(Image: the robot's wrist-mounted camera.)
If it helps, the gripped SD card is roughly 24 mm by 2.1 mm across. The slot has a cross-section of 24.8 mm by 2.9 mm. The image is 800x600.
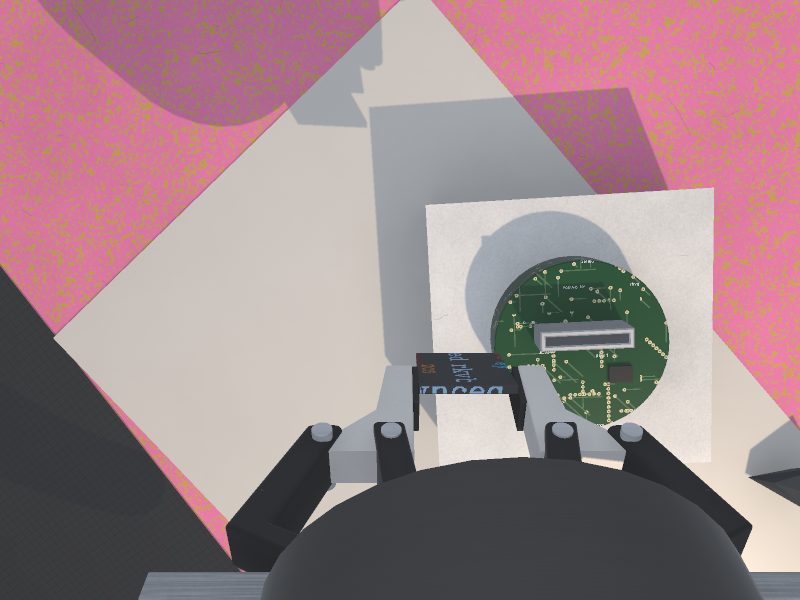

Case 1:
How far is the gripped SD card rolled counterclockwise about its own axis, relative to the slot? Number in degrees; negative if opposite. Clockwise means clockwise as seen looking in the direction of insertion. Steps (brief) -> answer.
Across its leading end, its midline runs from (415, 356) to (498, 356)
Matched to the slot, that would run from (416, 358) to (498, 353)
So it's rolled about 3° clockwise
Final answer: -3
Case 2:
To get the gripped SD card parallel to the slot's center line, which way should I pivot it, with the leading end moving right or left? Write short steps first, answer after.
Leading end at (457, 356)
30 mm back along its center line: (467, 387)
If it were straight, that would be at (460, 385)
The difference has a component of 7.3 px right
At about 4.1 px/mm, that's 7.3 / 4.1 = 1.8 mm
Its back end leans asin(1.8 / 30) = 3° that way, so its leading end points left
Final answer: right
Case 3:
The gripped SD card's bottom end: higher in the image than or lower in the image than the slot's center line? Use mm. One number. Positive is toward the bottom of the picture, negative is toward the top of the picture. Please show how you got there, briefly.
Leading end at (457, 356), slot at (587, 340)
Gap along the axis ≈ 10.1 mm
Pushed straight in, it lands at (456, 348)
Its miss has a component of 9.8 px toward the bottom of the picture
Scale that way ≈ 3.21 px/mm
Offset = 9.8 / 3.21 = 3.1 mm
Final answer: 3.1
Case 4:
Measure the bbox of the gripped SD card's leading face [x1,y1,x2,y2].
[415, 352, 498, 359]
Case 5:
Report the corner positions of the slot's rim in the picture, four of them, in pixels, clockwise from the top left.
(546, 337), (629, 333), (629, 343), (546, 346)
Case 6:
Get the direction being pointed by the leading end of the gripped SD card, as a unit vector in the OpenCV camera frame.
[0.00, -0.17, 0.99]
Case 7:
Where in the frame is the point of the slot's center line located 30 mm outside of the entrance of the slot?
(614, 365)
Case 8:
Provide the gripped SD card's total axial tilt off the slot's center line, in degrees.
4°
